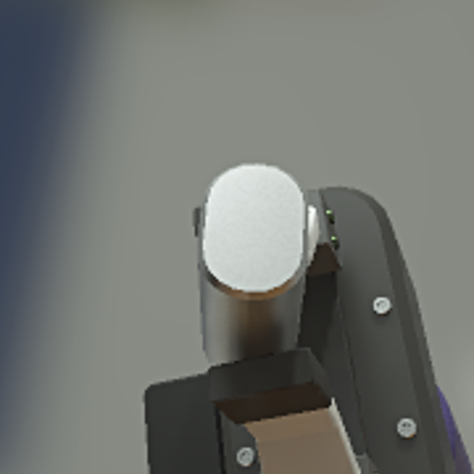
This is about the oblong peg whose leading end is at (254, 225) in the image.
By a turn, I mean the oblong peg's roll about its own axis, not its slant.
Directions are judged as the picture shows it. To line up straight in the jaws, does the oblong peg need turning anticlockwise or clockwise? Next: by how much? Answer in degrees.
10 degrees anticlockwise
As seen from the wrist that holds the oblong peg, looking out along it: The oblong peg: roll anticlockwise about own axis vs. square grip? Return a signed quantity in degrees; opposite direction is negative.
10
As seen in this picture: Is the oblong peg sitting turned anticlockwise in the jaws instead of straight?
No
